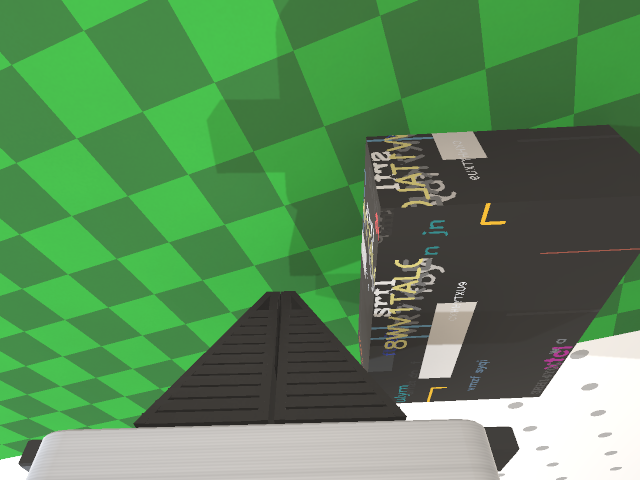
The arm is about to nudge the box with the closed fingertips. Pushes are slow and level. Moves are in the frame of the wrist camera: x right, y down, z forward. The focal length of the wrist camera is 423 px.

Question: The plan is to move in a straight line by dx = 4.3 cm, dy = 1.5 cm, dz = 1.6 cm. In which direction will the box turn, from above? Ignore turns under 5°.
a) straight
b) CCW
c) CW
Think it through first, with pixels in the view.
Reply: The push goes from (281, 302) to (400, 335).
In the view, it goes mostly right.
The center of mass is at (466, 288). Projected to the push's height, it's at (462, 274).
The push's line passes below the center of mass.
Pushing right, below the center of mass, turns it counterclockwise.
Answer: b
